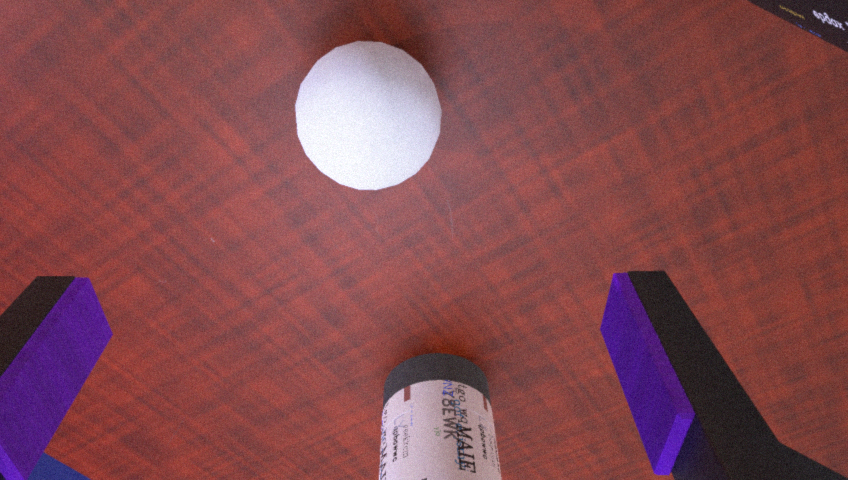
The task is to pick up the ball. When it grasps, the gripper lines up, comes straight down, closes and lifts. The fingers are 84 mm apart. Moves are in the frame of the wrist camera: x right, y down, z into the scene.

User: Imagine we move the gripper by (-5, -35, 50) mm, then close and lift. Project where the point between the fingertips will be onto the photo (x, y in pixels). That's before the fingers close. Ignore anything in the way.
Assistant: (359, 144)

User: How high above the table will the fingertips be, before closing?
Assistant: 40 mm

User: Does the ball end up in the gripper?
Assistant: No

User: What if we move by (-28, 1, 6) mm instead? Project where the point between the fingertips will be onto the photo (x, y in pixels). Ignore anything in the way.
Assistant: (200, 306)

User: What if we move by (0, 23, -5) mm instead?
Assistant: (352, 448)

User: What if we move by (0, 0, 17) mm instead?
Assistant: (364, 294)

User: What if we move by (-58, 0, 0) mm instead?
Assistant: (10, 303)

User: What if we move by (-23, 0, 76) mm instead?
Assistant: (307, 275)

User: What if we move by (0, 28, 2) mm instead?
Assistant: (357, 465)

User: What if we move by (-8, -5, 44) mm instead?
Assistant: (345, 261)
